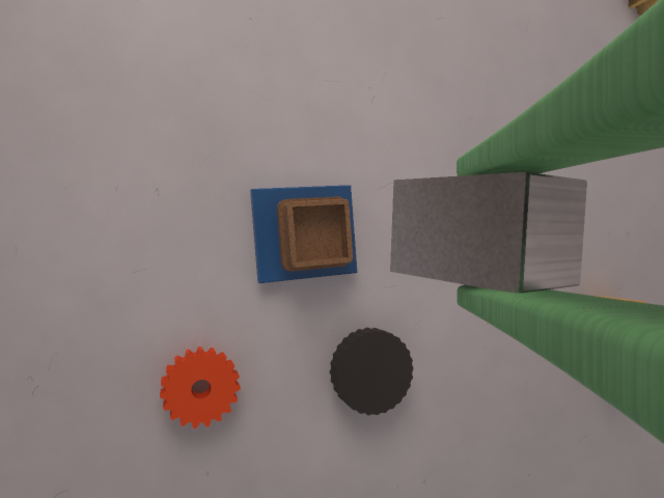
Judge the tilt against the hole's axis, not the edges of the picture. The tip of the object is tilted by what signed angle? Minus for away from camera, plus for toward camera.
+16°
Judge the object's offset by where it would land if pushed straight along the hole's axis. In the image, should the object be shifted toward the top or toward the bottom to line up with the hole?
Toward the top
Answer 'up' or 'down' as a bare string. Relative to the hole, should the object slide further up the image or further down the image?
up
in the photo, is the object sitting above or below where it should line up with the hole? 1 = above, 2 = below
2
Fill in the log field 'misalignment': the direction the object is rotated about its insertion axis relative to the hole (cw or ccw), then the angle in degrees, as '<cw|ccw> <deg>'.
cw 4
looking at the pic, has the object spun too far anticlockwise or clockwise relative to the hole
clockwise
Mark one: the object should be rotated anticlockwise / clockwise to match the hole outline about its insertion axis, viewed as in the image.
anticlockwise
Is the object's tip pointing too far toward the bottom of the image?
No
